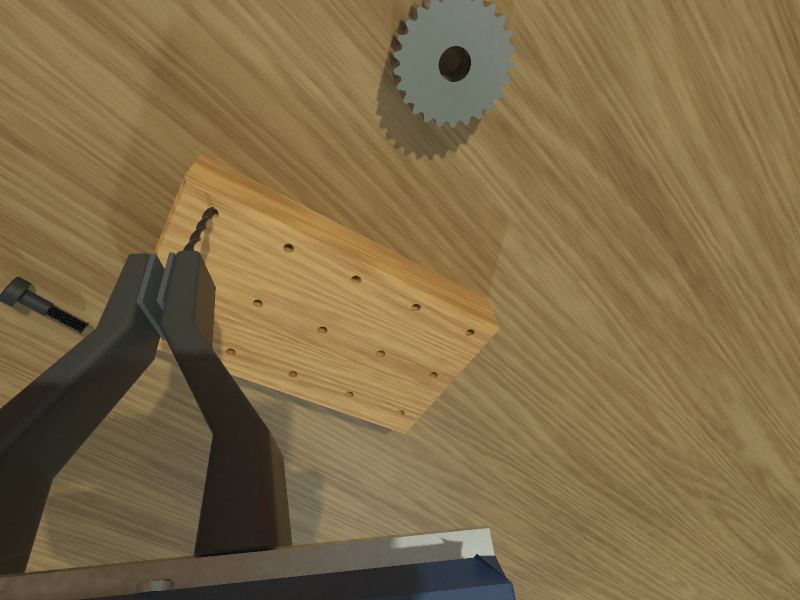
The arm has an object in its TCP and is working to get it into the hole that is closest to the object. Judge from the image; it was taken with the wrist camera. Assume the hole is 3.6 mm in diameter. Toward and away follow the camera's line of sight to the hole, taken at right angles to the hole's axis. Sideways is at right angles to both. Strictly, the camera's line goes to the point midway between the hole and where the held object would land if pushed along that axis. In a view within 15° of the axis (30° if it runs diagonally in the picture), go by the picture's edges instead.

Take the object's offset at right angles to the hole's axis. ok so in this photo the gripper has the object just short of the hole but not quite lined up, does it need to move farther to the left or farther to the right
farther to the right
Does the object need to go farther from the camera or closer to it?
Farther from the camera, by 1.0 mm.
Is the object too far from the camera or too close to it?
Too close to the camera, by 1.0 mm.
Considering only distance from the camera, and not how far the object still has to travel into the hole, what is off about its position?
It is too close to the camera
